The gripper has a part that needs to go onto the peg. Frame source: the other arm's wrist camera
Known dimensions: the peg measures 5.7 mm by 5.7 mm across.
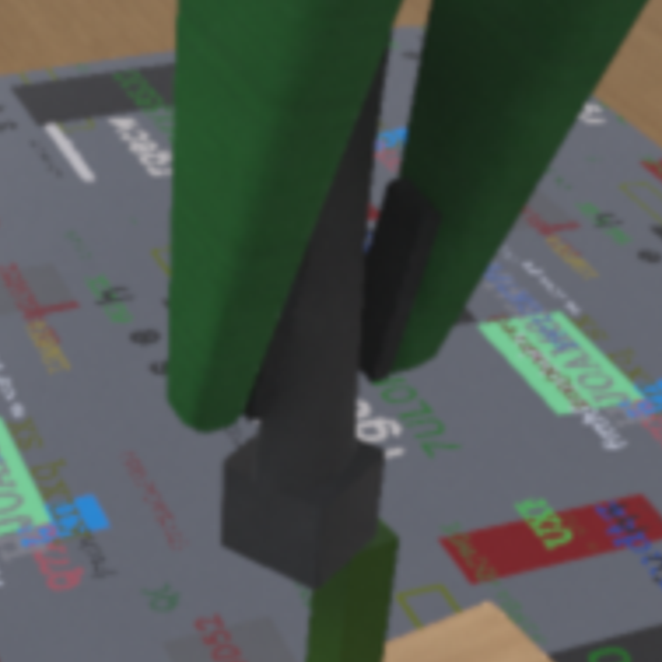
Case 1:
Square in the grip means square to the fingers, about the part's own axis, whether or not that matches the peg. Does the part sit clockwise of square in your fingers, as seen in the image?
No
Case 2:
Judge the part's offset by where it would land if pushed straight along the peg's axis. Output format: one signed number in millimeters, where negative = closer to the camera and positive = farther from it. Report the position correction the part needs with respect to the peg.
3.9
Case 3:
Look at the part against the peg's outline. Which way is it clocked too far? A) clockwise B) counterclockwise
B
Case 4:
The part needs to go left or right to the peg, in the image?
Right
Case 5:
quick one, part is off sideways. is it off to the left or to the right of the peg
to the left
